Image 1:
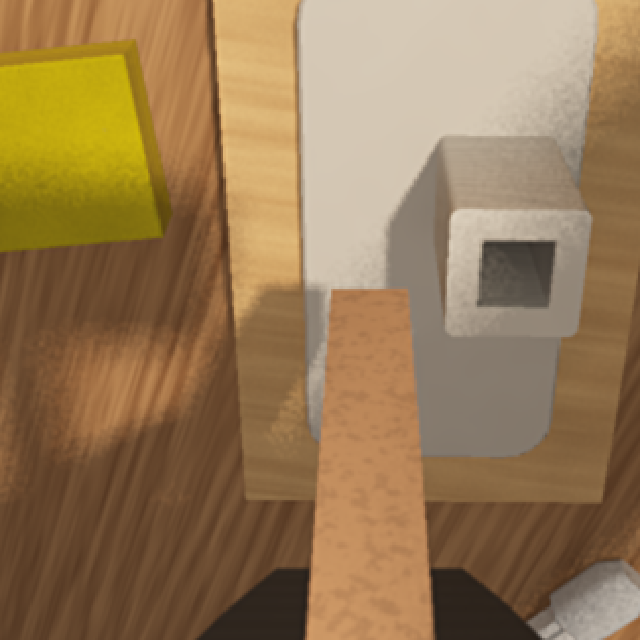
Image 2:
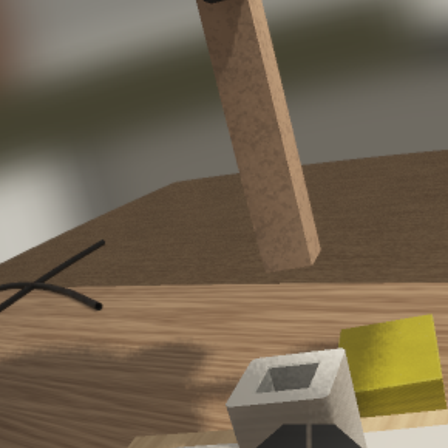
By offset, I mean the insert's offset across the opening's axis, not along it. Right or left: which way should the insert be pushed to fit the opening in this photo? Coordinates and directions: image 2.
It should be pushed to the left.
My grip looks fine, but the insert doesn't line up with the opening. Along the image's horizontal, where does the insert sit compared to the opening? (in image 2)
To the right of it.
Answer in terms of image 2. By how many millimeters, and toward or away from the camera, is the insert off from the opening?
25 mm away from the camera.
